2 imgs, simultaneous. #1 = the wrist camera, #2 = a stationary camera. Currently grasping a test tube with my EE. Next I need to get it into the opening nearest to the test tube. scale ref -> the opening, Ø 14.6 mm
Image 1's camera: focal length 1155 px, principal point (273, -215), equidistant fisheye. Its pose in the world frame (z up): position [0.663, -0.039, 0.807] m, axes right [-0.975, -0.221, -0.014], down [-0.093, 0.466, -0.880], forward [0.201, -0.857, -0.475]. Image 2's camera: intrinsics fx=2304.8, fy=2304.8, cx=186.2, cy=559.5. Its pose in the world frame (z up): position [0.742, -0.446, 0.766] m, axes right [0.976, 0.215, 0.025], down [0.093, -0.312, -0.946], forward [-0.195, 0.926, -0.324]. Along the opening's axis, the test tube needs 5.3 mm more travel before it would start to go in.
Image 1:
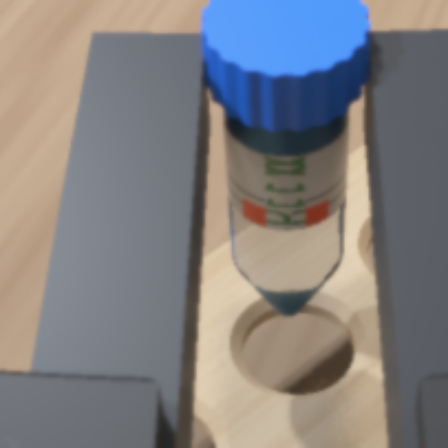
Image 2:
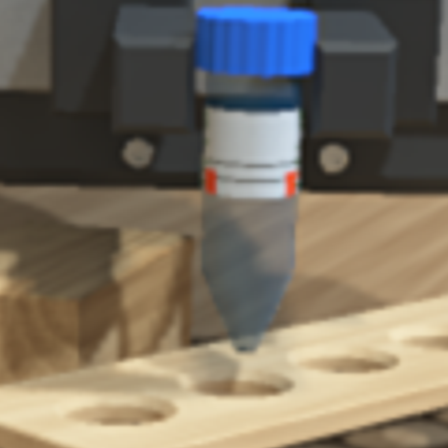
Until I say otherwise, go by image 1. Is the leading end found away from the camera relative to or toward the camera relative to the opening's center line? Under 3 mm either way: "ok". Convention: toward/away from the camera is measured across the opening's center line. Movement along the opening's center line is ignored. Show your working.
Image 1: leading end at (288, 306), opening at (298, 342)
Image 2: leading end at (245, 350), opening at (234, 382)
Let g be the gap along the axis, d the offset away from image 1's camera, and s the offset to the right in image 1
s ≈ -1.3 mm
In image 1 it looks 4.6 mm out along the axis: 0.56 g + 0.83 d + 0.01 s = 4.6
In image 2 it looks 4.7 mm out along the axis: 0.97 g - 0.25 d - 0.01 s = 4.7
Solving: g = 5.3 mm, d = 2.0 mm
So: ok

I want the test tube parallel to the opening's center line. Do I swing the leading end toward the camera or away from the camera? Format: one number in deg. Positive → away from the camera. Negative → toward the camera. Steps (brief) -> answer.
If it were straight, the test tube would be seen about 36° from end-on
It's seen about 36° from end-on
Its top leans 36 - 36 = 0°
So: 0

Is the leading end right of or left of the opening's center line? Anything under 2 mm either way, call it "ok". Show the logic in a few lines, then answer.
Leading end at (288, 306), opening at (298, 342)
Gap along the axis ≈ 5.3 mm
Pushed straight in, it lands at (288, 330)
Its miss has a component of 10.0 px left
Scale that way ≈ 7.85 px/mm
Offset = 10.0 / 7.85 = 1.3 mm
So: ok
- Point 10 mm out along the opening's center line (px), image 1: (298, 297)
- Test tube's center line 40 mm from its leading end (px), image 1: (286, 77)
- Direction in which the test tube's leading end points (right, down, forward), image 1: [0.01, 0.88, 0.48]
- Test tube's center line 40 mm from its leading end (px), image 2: (254, 71)
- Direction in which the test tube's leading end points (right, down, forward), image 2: [-0.02, 0.95, 0.32]
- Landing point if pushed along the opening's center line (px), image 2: (243, 386)
